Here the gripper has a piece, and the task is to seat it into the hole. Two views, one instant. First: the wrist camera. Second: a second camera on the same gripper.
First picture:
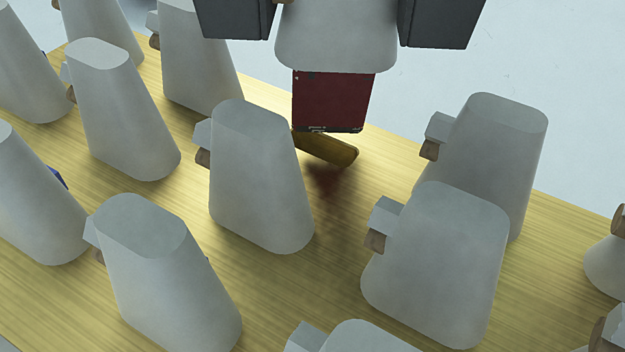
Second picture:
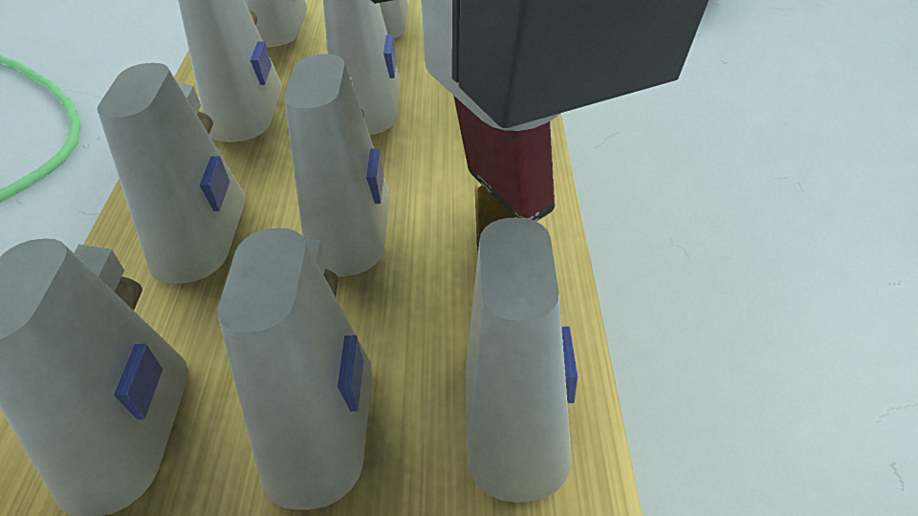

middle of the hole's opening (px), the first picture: (320, 145)
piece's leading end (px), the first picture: (326, 123)
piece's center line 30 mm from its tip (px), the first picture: (340, 15)
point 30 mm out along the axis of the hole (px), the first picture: (325, 34)
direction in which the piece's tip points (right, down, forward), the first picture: [-0.06, 0.55, 0.83]
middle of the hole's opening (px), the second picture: (500, 216)
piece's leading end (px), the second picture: (510, 189)
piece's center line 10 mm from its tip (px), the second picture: (504, 142)
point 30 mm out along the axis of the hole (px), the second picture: (498, 50)
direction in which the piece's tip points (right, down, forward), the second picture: [0.14, 0.61, 0.78]
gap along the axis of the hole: 6 mm
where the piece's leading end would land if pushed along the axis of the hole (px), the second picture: (510, 218)
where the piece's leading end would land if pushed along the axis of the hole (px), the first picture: (325, 142)
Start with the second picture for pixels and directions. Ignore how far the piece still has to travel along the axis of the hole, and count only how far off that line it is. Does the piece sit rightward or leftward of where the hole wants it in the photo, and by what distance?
Rightward, 2 mm
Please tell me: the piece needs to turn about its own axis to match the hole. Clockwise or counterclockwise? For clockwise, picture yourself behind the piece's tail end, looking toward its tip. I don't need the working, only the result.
clockwise
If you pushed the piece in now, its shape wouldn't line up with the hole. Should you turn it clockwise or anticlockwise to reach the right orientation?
Turn it clockwise.
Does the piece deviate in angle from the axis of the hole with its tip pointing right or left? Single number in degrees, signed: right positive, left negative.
5
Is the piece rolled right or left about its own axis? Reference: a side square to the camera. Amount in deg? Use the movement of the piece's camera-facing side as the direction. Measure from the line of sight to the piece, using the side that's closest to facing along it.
right, 30°
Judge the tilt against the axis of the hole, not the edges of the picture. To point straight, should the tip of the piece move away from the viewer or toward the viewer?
toward
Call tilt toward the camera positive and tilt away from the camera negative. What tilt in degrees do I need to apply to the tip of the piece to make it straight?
+6°
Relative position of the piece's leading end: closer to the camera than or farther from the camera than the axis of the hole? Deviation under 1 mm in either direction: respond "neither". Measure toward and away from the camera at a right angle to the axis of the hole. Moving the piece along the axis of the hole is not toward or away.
neither
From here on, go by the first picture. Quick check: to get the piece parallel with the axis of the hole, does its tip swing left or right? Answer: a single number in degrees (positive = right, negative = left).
3
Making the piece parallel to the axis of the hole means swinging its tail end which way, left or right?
left
